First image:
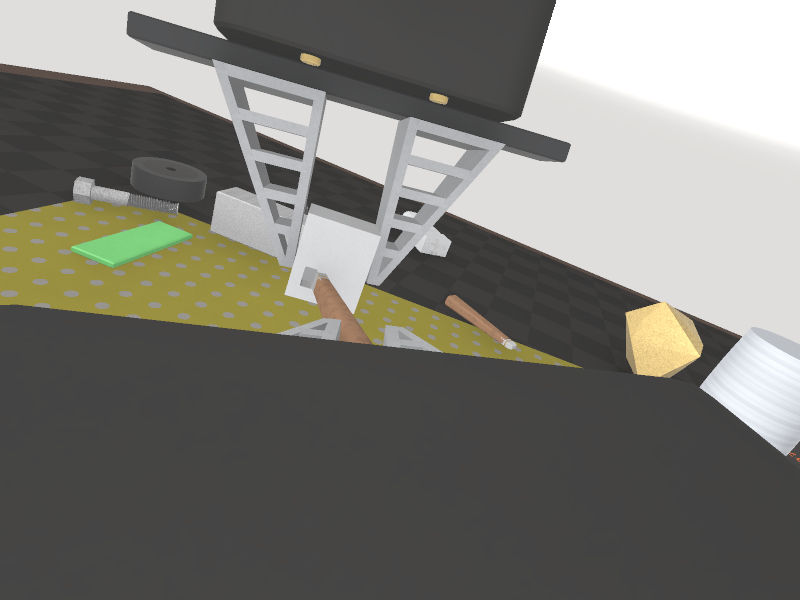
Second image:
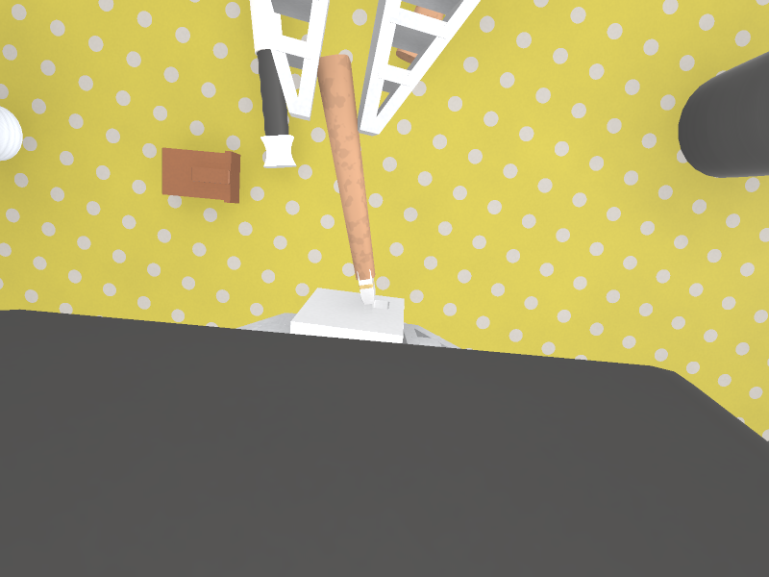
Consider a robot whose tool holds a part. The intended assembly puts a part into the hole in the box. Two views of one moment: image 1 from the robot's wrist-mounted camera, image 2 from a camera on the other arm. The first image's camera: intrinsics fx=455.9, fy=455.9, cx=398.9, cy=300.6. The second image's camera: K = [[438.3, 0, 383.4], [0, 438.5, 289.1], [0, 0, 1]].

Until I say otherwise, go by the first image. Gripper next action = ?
Tilt the part's tail end 14° left and 2° toward the camera, pivoting on its tip. Shift the part 2.9 mm left. Then push it straight in.
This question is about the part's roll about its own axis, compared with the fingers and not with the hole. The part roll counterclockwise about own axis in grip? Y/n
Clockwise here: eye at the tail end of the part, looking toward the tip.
no
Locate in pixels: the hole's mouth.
(308, 277)
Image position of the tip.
(317, 279)
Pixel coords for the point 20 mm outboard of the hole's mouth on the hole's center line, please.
(304, 301)
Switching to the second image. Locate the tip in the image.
(369, 301)
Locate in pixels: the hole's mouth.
(380, 304)
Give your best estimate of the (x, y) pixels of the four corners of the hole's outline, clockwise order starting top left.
(373, 299), (389, 301), (388, 309), (371, 307)
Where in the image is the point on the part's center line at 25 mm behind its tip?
(353, 198)
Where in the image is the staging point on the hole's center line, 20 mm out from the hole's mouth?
(390, 223)
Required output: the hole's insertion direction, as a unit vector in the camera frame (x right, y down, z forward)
[-0.12, 0.96, 0.26]
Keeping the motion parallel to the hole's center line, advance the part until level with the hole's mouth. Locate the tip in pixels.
(369, 303)
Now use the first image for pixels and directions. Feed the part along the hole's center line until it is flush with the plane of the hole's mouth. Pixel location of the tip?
(318, 278)
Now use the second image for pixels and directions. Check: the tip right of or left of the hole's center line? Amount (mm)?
2.8 mm left
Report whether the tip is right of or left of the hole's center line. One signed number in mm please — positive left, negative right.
+2.8
